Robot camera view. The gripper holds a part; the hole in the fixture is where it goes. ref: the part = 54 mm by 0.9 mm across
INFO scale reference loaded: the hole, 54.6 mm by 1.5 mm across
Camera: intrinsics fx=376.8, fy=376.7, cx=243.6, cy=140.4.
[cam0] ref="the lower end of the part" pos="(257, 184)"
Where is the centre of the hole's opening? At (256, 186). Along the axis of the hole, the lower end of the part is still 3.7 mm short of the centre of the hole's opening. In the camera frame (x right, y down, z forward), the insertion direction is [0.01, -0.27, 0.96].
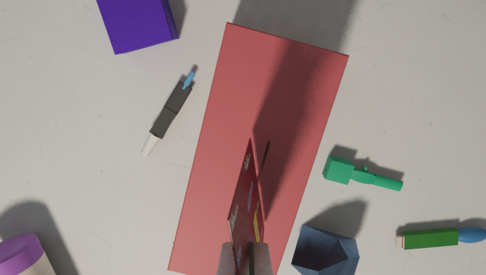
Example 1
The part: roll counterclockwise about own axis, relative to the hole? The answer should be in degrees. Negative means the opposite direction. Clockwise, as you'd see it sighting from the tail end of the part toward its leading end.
23

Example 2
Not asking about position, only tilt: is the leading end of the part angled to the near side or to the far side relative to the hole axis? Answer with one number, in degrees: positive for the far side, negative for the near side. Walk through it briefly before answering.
Leading end at (257, 184)
50 mm back along its center line: (249, 233)
If it were straight, that would be at (260, 229)
The difference has a component of 3.4 px to the far side
At about 2.11 px/mm, that's 3.4 / 2.11 = 1.6 mm
Its tail end leans asin(1.6 / 50) = 2° that way, so its leading end points to the near side
Final answer: -2

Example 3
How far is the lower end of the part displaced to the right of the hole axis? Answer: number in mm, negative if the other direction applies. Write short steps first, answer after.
Leading end at (257, 184), hole at (256, 186)
Gap along the axis ≈ 3.7 mm
Pushed straight in, it lands at (257, 181)
Its miss has a component of 1.2 px right
Scale that way ≈ 1.78 px/mm
Offset = 1.2 / 1.78 = 0.7 mm
Final answer: 0.7

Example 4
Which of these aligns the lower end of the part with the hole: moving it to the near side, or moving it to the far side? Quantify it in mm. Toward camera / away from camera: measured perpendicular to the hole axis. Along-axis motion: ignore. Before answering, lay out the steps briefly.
Leading end at (257, 184), hole at (256, 186)
Gap along the axis ≈ 3.7 mm
Pushed straight in, it lands at (257, 181)
Its miss has a component of 4.6 px to the near side
Scale that way ≈ 1.66 px/mm
Offset = 4.6 / 1.66 = 2.8 mm
Final answer: 2.8 mm to the far side

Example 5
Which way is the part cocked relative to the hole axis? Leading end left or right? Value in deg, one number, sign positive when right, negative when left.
5

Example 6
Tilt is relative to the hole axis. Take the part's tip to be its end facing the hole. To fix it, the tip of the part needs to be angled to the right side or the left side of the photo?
It needs to be angled to the left side.

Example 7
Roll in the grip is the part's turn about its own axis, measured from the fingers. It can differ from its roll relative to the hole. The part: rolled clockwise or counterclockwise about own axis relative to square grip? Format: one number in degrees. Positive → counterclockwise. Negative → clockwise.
9

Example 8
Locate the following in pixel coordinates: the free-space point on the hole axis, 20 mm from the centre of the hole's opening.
(256, 201)

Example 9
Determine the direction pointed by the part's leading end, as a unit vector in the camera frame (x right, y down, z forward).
[0.10, -0.31, 0.95]

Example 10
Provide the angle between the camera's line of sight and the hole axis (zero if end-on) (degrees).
23
